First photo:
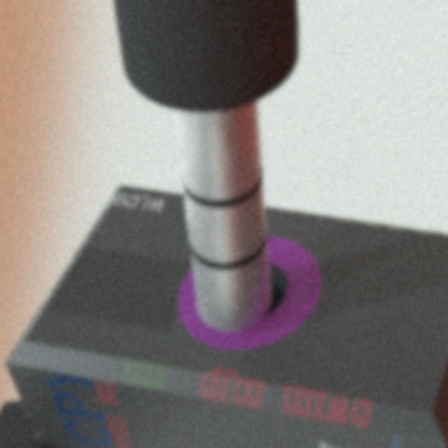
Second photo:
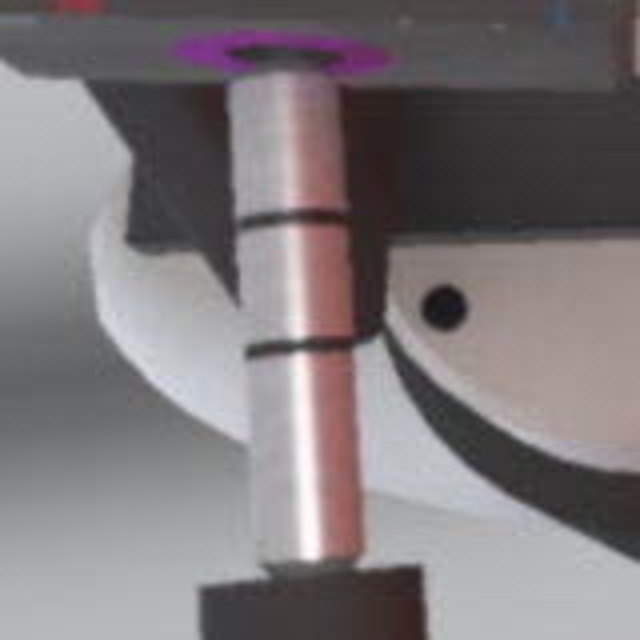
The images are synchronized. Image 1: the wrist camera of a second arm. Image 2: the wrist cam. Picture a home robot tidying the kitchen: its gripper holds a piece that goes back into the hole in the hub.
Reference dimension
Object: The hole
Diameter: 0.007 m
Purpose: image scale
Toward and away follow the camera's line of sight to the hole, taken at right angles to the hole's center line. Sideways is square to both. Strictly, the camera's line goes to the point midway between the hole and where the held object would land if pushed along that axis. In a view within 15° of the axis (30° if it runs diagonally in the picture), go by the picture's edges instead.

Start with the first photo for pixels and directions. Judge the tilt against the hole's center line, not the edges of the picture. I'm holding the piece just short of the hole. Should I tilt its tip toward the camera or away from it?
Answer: Toward the camera.
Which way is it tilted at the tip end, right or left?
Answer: left
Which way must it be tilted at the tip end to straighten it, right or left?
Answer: right
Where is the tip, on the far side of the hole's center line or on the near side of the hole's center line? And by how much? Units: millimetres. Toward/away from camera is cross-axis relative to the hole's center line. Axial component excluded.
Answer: 2 mm to the near side
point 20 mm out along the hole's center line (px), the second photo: (267, 394)
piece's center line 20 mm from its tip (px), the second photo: (302, 401)
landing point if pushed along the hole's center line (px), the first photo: (235, 310)
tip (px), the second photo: (283, 69)
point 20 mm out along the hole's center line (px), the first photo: (213, 128)
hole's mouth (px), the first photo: (250, 290)
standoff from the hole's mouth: 0 mm
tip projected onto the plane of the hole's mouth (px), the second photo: (283, 63)
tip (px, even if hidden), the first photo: (235, 307)
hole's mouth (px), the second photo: (284, 55)
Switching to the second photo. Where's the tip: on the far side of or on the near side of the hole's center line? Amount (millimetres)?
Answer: 2 mm to the far side
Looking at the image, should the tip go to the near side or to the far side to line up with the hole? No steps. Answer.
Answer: near side
